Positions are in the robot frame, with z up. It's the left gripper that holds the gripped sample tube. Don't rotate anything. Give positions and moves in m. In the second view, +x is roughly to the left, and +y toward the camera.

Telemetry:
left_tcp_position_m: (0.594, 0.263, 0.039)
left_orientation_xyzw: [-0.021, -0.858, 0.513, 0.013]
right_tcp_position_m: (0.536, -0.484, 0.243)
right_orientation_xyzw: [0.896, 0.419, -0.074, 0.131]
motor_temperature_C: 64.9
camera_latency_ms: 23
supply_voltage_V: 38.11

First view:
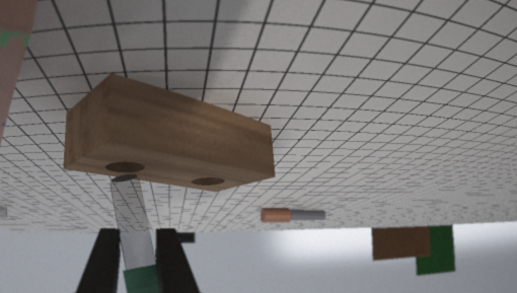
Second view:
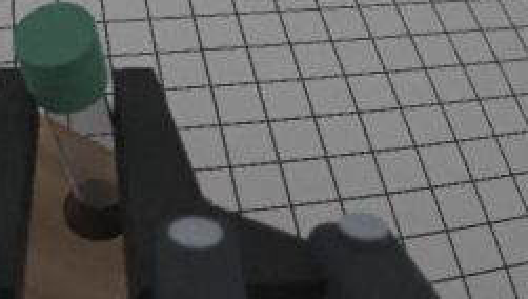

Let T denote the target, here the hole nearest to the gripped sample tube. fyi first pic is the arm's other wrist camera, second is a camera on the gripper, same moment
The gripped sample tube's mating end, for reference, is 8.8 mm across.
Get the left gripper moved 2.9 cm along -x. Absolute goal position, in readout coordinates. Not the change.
(0.565, 0.263, 0.039)
